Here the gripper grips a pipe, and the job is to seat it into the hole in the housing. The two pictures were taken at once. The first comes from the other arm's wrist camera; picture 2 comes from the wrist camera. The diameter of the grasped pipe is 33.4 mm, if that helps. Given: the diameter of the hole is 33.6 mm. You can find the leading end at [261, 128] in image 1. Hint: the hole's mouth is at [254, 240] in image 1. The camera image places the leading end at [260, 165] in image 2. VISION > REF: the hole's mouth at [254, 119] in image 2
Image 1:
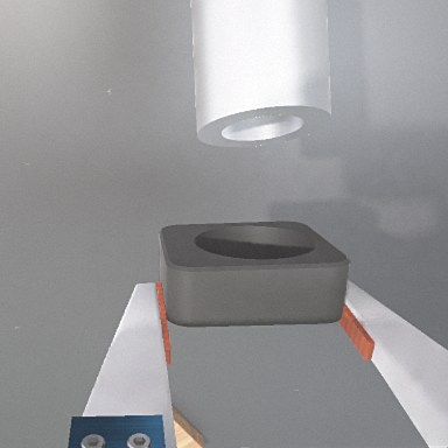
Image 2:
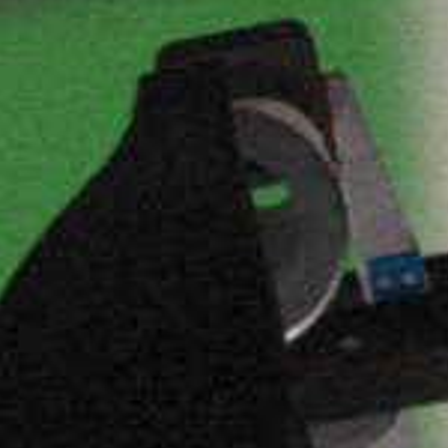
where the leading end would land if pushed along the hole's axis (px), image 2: [254, 119]
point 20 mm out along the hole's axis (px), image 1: [259, 168]
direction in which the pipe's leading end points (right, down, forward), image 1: [0.05, 1.00, 0.03]

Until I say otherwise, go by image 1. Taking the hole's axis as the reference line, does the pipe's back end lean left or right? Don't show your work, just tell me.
left

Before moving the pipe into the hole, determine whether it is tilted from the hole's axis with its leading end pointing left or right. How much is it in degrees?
right, 6.3 deg
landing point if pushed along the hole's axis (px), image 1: [254, 241]

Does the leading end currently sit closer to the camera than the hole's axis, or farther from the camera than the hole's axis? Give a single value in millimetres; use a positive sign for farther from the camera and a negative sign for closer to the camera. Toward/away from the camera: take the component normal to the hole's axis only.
-0.1
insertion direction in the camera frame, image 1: [0.04, 0.92, 0.39]
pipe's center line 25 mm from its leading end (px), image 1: [257, 31]

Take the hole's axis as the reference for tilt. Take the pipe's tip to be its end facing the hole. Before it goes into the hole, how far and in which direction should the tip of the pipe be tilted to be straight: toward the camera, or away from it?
20.6° away from the camera

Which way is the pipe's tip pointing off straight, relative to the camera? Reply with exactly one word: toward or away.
toward

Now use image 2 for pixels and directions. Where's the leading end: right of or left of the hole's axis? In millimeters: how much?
0.0 mm

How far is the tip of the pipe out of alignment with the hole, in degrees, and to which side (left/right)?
3.0 degrees, right

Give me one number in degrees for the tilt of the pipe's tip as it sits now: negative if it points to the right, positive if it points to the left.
-3.0°
